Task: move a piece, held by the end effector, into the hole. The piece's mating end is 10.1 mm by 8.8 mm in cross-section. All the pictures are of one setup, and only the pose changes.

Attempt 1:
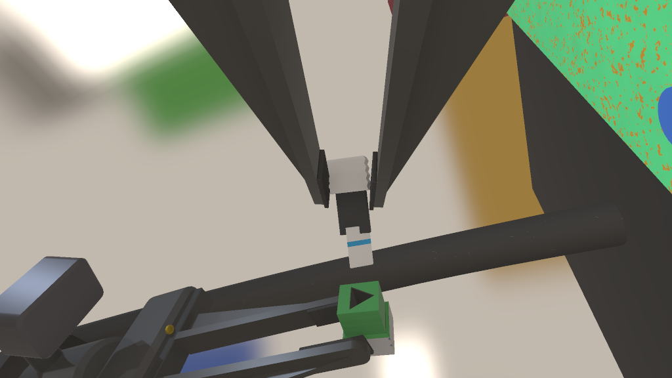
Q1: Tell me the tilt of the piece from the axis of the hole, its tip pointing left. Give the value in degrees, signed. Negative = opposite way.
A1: 12

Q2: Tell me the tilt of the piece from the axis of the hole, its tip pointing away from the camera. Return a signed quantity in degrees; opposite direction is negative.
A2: -31

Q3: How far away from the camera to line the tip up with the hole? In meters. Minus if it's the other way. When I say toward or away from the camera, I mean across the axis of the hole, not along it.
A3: -0.0051

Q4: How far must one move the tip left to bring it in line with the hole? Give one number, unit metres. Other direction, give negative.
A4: 0.0045

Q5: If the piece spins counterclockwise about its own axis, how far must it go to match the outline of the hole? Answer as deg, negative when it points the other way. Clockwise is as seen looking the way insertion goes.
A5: 1

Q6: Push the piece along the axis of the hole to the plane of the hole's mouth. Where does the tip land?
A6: (365, 284)

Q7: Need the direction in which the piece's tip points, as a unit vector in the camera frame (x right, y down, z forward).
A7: [0.11, 0.99, -0.02]

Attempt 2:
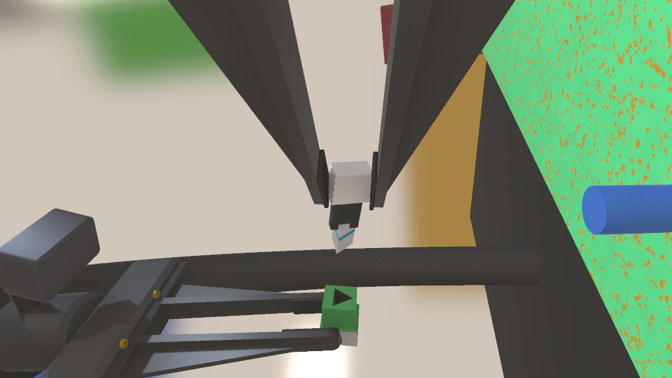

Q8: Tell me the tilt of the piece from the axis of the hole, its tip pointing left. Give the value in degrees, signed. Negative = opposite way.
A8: 6

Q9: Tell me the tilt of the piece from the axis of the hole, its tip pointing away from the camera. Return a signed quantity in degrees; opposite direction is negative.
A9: 6

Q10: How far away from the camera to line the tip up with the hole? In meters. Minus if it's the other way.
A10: -0.0001

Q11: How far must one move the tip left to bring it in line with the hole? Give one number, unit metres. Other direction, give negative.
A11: 0.0000

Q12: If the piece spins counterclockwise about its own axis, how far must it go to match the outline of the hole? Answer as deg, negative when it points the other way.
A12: -19

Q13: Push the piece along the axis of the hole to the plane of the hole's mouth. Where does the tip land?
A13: (340, 297)

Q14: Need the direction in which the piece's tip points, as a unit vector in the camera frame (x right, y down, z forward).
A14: [-0.10, 0.78, 0.62]

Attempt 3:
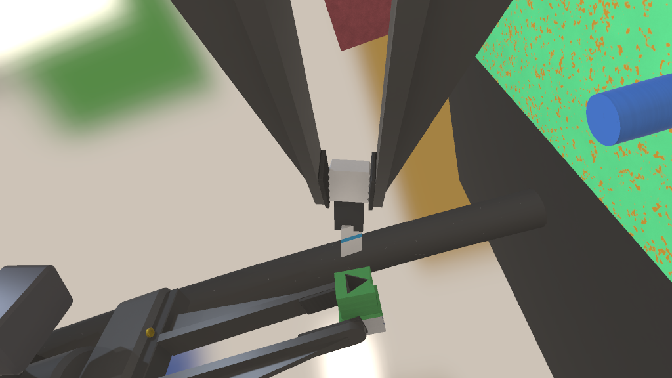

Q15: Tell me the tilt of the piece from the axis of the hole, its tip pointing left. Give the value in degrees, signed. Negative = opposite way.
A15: 11

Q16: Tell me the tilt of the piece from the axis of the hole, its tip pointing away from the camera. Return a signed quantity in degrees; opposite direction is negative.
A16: 0

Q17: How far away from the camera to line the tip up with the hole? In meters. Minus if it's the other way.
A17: -0.0094

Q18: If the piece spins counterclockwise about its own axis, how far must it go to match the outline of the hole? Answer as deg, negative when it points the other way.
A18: 9

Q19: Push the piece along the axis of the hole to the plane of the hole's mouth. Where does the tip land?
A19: (352, 266)

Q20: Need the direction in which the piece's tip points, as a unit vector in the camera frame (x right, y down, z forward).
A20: [0.00, 0.84, 0.54]
